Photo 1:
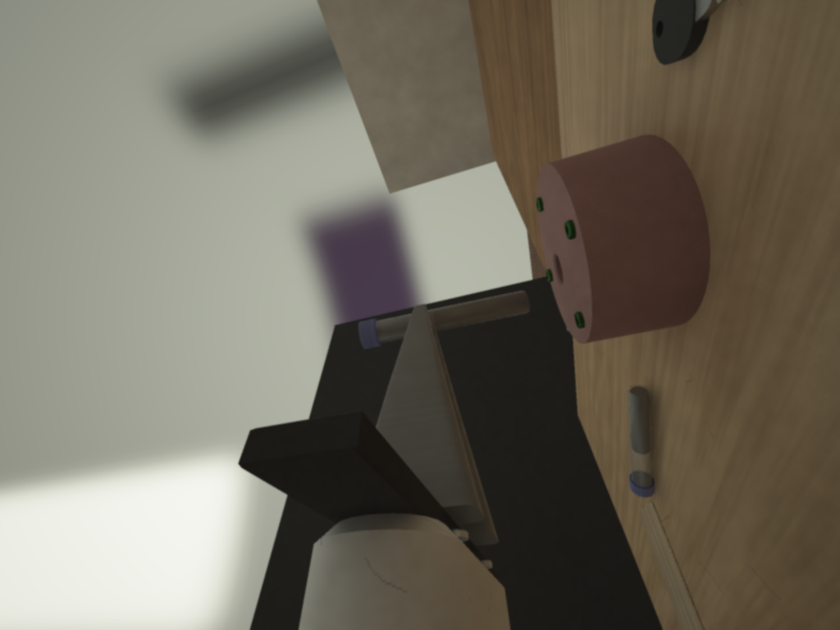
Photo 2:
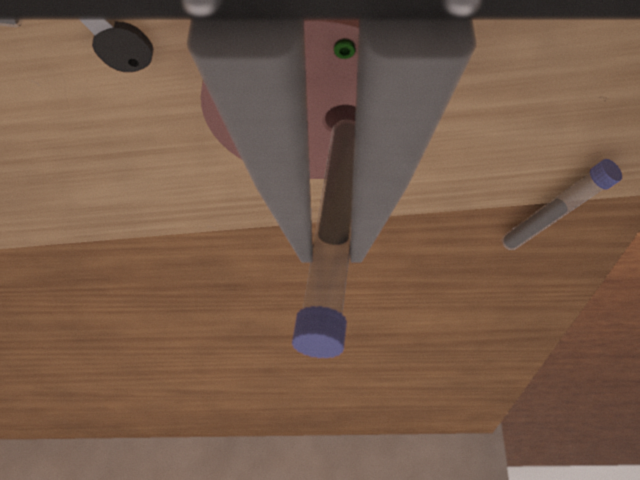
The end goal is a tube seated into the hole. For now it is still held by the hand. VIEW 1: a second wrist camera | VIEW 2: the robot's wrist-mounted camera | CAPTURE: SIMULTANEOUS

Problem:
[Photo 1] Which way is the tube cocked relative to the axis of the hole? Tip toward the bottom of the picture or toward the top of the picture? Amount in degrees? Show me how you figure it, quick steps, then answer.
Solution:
Tip at (526, 301)
50 mm back along its center line: (412, 325)
If it were straight, that would be at (415, 325)
The difference has a component of 1.8 px toward the top of the picture
At about 2.23 px/mm, that's 1.8 / 2.23 = 0.8 mm
Its rear end leans asin(0.8 / 50) = 1° that way, so its tip points toward the bottom of the picture
Answer: Down, 1°

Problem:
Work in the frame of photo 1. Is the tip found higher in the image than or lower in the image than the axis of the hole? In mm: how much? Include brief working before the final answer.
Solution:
Tip at (526, 301), hole at (558, 269)
Gap along the axis ≈ 17.3 mm
Pushed straight in, it lands at (568, 292)
Its miss has a component of 24.3 px toward the bottom of the picture
Scale that way ≈ 2.31 px/mm
Offset = 24.3 / 2.31 = 10.5 mm
Answer: Lower, 10.5 mm

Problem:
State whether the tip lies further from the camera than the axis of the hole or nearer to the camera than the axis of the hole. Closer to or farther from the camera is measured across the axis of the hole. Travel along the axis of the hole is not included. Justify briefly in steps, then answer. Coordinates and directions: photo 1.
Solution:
Photo 1: tip at (526, 301), hole at (558, 269)
Photo 2: tip at (348, 130), hole at (345, 120)
Let g be the gap along the axis, d the offset away from photo 1's camera, and s the offset downward in photo 1
s ≈ 10.5 mm
In photo 1 it looks 15.0 mm out along the axis: 0.98 g + 0.19 d - 0.01 s = 15.0
In photo 2 it looks 0.9 mm across the axis (right is positive): 0.66 d + 0.75 s = 0.9
Solving: g = 17.5 mm, d = -10.6 mm
Answer: Nearer

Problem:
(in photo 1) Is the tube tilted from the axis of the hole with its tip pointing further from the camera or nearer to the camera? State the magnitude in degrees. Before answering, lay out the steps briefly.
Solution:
Tip at (526, 301)
50 mm back along its center line: (412, 325)
If it were straight, that would be at (415, 325)
The difference has a component of 3.8 px nearer to the camera
At about 0.51 px/mm, that's 3.8 / 0.51 = 7.5 mm
Its rear end leans asin(7.5 / 50) = 9° that way, so its tip points further from the camera
Answer: Further, 9°
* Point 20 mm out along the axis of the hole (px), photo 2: (345, 167)
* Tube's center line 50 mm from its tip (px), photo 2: (329, 266)
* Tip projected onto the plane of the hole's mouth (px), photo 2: (347, 88)

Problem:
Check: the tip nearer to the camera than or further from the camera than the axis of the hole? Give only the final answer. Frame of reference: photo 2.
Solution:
Nearer

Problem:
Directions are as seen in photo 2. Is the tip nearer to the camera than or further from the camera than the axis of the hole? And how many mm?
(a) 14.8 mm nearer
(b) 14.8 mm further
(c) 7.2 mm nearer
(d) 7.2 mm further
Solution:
a
